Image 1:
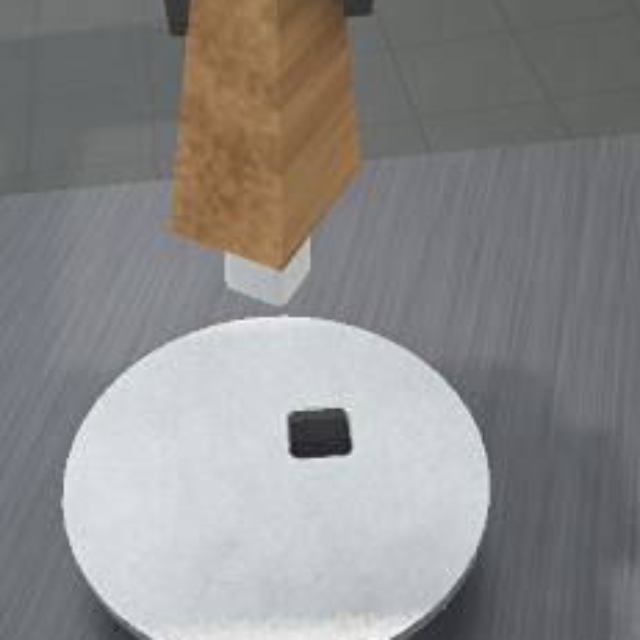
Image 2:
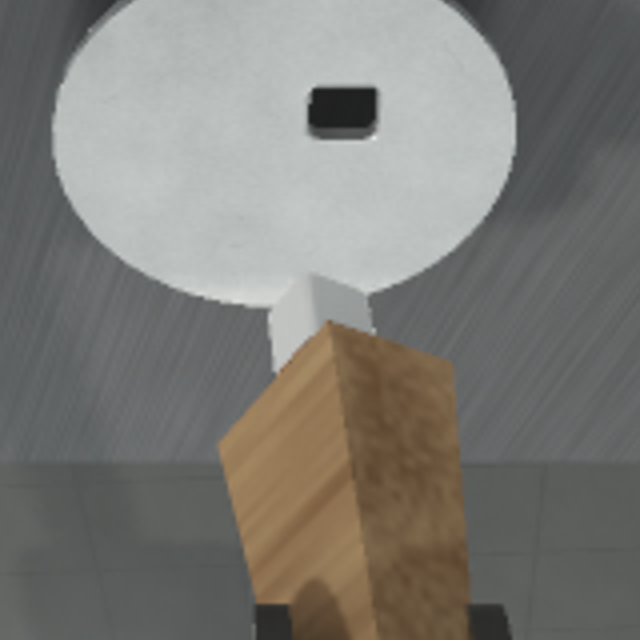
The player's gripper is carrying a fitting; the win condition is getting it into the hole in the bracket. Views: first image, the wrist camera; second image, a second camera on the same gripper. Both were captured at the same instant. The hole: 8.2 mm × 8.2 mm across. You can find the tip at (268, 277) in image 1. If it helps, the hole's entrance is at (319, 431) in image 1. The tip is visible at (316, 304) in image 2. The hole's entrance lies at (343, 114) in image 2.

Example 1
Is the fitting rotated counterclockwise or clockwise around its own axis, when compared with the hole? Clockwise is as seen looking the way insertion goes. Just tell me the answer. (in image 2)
clockwise
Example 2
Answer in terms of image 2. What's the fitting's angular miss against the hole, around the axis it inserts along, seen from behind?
30 degrees clockwise
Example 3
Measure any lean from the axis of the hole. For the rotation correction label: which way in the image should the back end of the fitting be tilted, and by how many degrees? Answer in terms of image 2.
Left, 4°
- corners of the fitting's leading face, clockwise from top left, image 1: (254, 246), (313, 267), (283, 310), (222, 287)
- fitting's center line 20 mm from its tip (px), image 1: (267, 144)
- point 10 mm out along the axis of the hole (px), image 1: (315, 382)
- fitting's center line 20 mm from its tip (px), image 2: (343, 471)
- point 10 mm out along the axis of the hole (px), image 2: (348, 171)
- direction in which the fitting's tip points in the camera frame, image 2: [-0.08, -0.63, 0.78]
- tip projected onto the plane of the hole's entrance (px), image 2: (305, 116)
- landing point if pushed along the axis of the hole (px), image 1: (286, 435)
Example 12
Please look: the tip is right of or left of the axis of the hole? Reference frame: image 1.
left
